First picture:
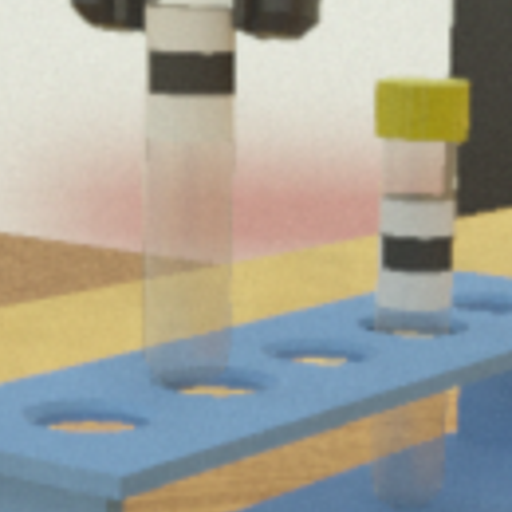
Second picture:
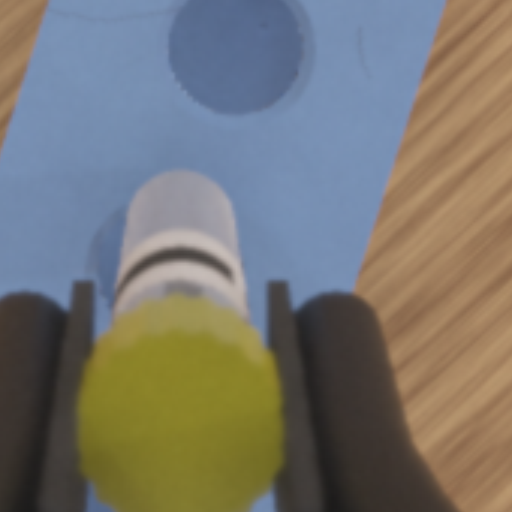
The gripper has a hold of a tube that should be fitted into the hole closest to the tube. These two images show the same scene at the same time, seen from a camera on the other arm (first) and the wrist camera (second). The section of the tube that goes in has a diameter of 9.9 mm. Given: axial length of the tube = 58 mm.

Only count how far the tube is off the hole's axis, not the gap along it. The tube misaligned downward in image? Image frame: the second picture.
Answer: No

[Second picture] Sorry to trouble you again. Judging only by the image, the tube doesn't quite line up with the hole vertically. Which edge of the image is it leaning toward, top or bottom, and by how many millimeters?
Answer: Top, 6 mm

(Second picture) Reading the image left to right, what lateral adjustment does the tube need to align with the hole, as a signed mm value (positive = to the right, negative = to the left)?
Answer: -2 mm

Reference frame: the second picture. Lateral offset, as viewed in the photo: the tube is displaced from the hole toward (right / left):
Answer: Right
